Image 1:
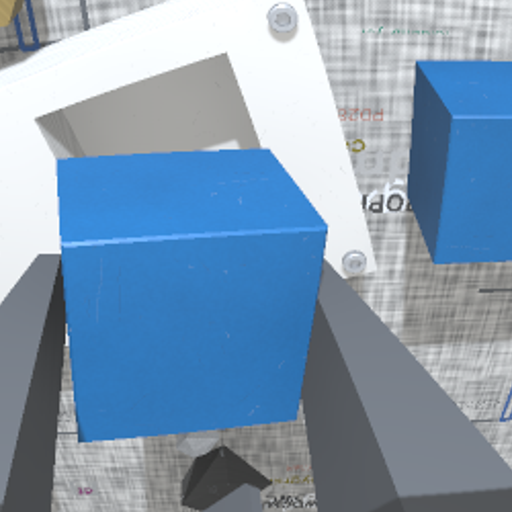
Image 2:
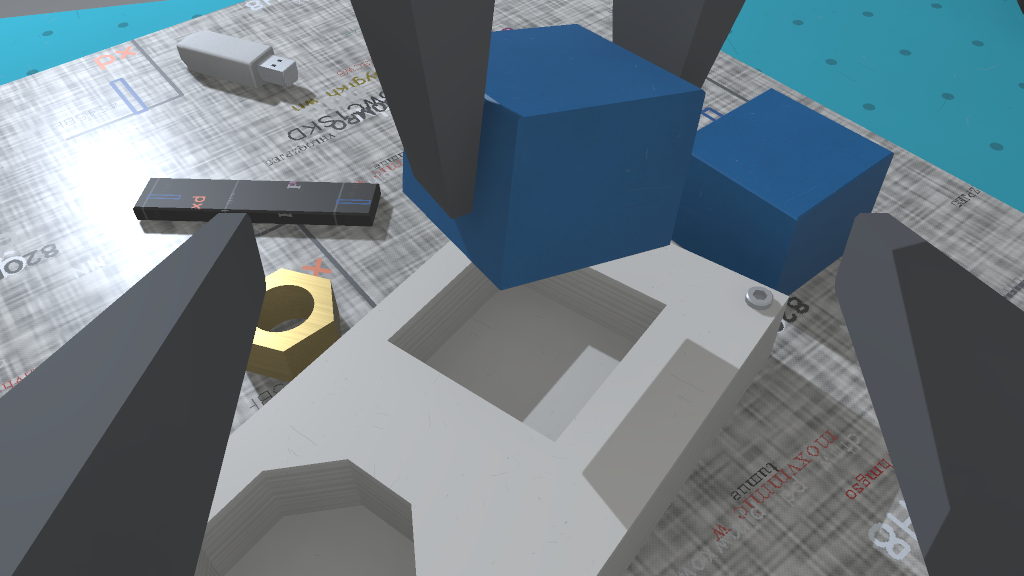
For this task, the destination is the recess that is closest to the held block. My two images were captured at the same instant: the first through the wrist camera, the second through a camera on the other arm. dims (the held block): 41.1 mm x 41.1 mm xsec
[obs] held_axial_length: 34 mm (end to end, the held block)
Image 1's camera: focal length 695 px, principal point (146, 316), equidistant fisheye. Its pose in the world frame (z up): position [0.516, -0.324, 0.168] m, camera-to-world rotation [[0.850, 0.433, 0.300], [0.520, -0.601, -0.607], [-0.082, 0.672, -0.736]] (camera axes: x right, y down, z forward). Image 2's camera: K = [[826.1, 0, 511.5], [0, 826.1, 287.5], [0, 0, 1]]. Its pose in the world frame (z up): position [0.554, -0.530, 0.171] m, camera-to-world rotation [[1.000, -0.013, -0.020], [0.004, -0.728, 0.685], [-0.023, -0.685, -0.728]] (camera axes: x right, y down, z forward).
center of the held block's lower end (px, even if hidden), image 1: (163, 245)
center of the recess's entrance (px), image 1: (164, 170)
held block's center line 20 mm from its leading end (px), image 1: (180, 299)
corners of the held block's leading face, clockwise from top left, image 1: (58, 160), (265, 149), (251, 317), (71, 332)
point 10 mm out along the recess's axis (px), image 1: (162, 191)
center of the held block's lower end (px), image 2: (532, 219)
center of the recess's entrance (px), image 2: (529, 322)
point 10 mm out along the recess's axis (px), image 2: (528, 293)
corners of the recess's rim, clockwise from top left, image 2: (387, 340), (508, 227), (667, 304), (554, 442)
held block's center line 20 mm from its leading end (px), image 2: (543, 131)
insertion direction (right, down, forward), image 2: [0.02, 0.69, 0.73]
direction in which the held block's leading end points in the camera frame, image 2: [-0.10, 0.82, 0.56]
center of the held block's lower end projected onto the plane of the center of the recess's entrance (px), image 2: (533, 317)
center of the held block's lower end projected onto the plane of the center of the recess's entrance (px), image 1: (171, 167)

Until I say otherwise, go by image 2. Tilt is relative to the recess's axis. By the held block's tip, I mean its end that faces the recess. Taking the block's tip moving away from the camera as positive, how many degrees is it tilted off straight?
-12.7°

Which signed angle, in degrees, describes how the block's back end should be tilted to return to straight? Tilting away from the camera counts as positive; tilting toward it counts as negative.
-12.7°

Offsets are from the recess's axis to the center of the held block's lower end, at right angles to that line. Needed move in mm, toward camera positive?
1.5 mm

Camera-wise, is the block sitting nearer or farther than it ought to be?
farther

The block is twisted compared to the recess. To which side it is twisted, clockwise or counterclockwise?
Clockwise

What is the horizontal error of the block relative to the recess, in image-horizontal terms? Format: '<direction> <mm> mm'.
right 1.1 mm

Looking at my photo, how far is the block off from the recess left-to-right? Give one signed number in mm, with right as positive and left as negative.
+1.1 mm

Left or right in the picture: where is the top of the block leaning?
Right

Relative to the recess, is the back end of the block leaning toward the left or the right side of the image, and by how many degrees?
Toward the right side, 6.6 degrees

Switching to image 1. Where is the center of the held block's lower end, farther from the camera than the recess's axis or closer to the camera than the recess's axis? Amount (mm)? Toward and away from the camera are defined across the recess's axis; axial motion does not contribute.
0.8 mm closer

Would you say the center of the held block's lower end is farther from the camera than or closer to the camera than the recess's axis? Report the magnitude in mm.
0.8 mm closer

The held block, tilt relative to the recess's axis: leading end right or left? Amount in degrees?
11.7° left

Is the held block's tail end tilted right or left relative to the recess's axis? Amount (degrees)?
11.7° right
